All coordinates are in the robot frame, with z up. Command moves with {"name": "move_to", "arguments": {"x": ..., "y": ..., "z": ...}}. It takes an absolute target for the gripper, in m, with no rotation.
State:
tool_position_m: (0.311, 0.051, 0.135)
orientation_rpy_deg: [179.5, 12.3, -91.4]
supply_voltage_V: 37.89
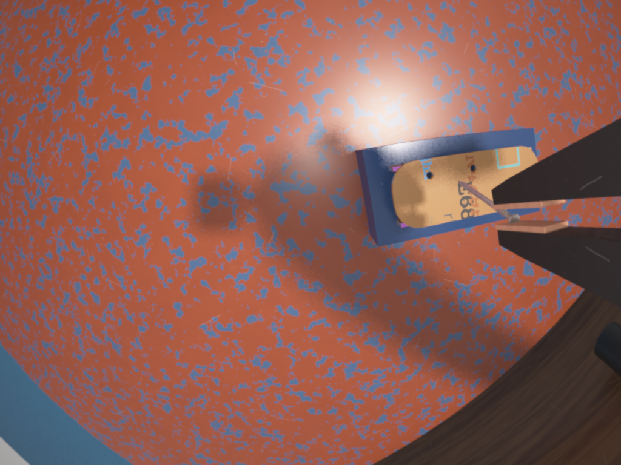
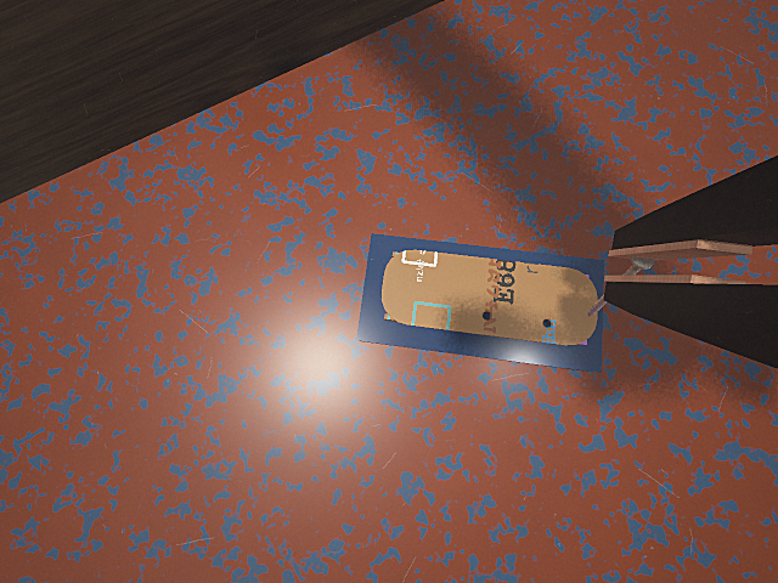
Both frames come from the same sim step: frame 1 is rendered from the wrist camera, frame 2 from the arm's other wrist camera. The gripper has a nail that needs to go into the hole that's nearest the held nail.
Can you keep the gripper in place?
{"name": "move_to", "arguments": {"x": 0.311, "y": 0.051, "z": 0.135}}
